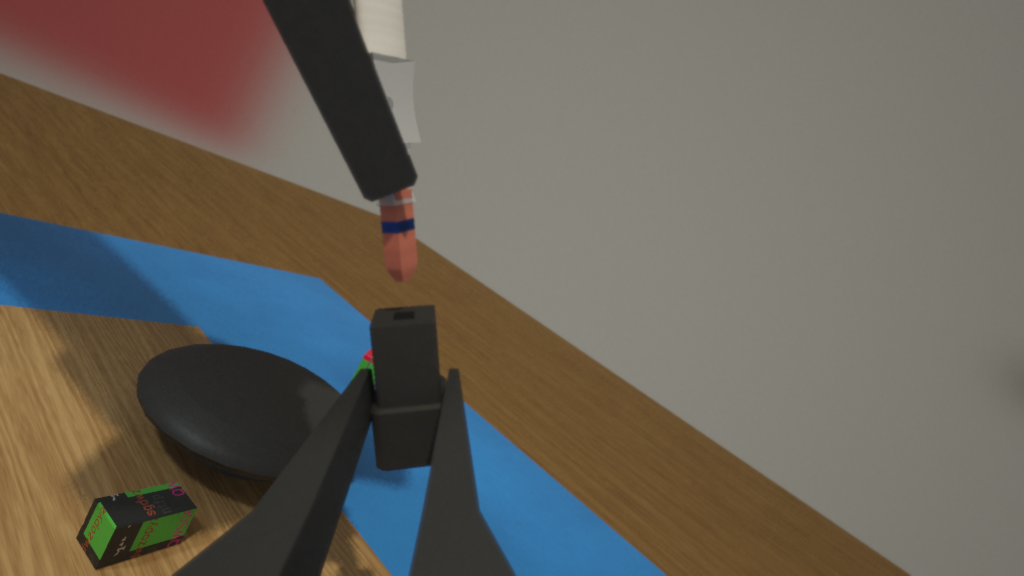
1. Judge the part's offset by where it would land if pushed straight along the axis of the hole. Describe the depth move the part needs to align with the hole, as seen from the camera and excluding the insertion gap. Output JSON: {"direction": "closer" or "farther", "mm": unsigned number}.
{"direction": "closer", "mm": 1.6}
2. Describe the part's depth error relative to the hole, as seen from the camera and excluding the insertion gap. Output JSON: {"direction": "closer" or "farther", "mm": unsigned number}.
{"direction": "farther", "mm": 1.6}
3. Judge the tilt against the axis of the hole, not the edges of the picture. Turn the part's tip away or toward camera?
toward
